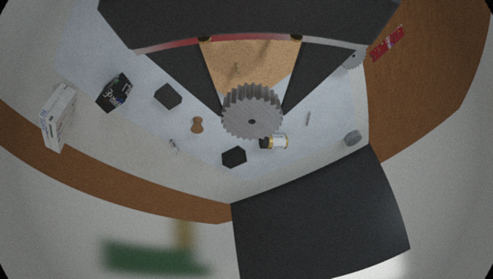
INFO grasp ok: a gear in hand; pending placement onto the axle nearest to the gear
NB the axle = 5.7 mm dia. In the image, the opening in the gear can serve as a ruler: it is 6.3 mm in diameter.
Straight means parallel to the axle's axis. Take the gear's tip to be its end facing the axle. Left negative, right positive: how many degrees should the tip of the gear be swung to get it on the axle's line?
-8°
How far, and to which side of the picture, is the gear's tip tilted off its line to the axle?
8° to the right
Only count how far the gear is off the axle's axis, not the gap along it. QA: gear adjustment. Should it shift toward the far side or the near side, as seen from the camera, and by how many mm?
Far side, 3.9 mm
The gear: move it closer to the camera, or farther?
Farther
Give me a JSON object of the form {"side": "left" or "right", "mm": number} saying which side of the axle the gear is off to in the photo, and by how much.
{"side": "right", "mm": 5.3}
